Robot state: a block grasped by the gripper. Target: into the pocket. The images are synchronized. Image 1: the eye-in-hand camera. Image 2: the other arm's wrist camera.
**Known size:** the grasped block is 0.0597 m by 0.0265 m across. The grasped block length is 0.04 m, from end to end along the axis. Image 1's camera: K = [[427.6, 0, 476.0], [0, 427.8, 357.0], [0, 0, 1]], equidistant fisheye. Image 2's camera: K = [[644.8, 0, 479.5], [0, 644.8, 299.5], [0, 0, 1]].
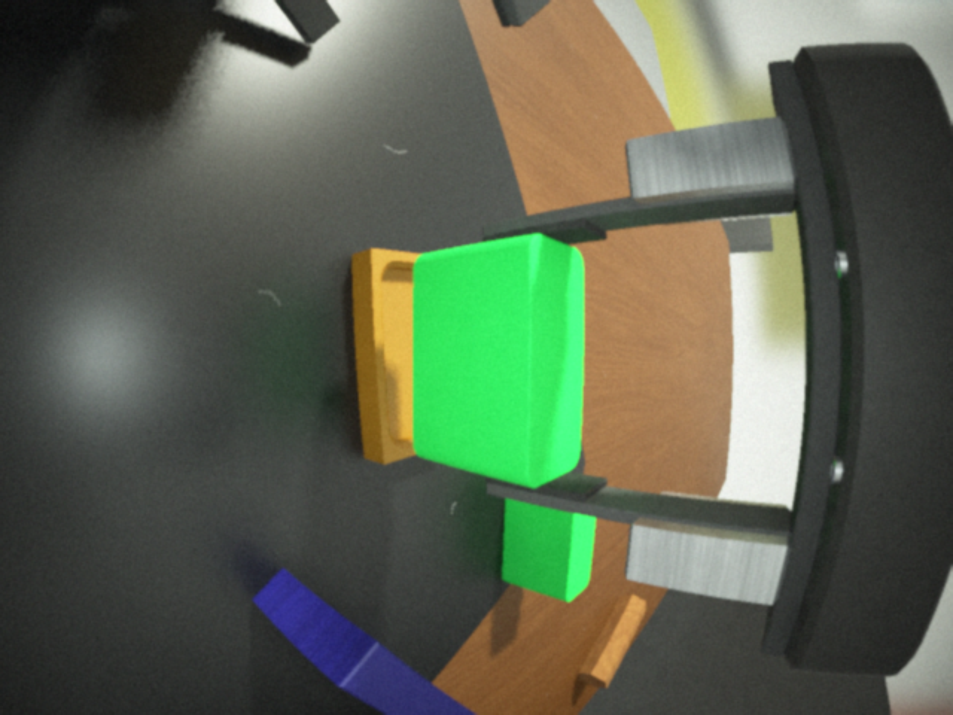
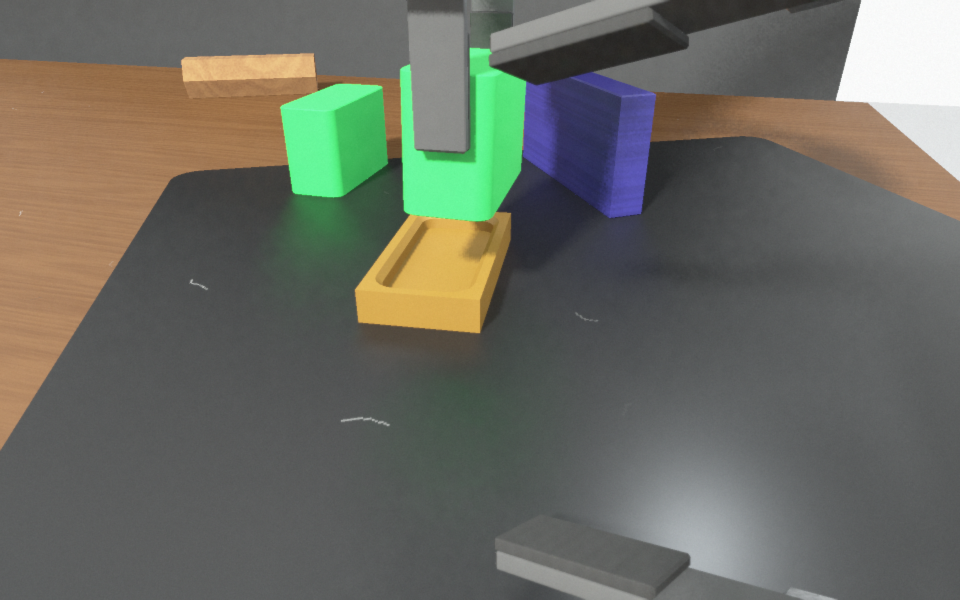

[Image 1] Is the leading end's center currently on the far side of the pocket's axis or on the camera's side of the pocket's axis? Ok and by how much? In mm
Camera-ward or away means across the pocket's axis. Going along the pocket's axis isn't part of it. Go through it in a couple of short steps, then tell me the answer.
Image 1: leading end at (444, 356), pocket at (418, 353)
Image 2: leading end at (468, 188), pocket at (442, 246)
Let g be the gap along the axis, d the offset away from image 1's camera, and s the offset downward in image 1
s ≈ 0.8 mm
In image 1 it looks 7.8 mm out along the axis: 0.68 g + 0.73 d = 7.8
In image 2 it looks 8.8 mm across the axis (right is positive): -0.95 d + 0.3 s = 8.8
Solving: g = 21.1 mm, d = -9.0 mm
Answer: camera's side, 9.0 mm

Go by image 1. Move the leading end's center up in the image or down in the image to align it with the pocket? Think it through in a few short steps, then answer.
Leading end at (444, 356), pocket at (418, 353)
Gap along the axis ≈ 21.1 mm
Pushed straight in, it lands at (399, 355)
Its miss has a component of 2.3 px down in the image
Scale that way ≈ 2.91 px/mm
Offset = 2.3 / 2.91 = 0.8 mm
Answer: up

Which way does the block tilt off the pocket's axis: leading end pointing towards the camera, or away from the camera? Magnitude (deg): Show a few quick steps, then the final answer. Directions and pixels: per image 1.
If it were straight, the block would be seen about 46° from end-on
It's seen about 45° from end-on
Its back end leans 46 - 45 = 1° towards the camera, so its leading end points away from the camera
Answer: away, 1 degree

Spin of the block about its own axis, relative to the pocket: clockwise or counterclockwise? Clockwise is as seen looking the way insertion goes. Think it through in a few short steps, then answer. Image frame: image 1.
Across its leading end, its midline runs from (444, 452) to (445, 258)
Matched to the pocket, that would run from (447, 451) to (442, 257)
So it's rolled about 3° clockwise
Answer: clockwise

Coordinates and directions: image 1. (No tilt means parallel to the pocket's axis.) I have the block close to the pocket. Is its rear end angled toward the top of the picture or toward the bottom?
Bottom

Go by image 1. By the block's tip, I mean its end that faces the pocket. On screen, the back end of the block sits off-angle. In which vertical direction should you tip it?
Up
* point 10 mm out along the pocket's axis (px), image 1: (439, 353)
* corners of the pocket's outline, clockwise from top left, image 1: (384, 265), (441, 270), (449, 430), (394, 446)
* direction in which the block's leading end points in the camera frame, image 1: [-0.76, -0.04, 0.65]
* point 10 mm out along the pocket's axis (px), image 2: (442, 219)
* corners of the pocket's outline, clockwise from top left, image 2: (425, 212), (495, 217), (465, 290), (377, 283)
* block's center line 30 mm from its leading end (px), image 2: (470, 93)
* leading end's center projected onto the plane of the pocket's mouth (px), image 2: (468, 248)
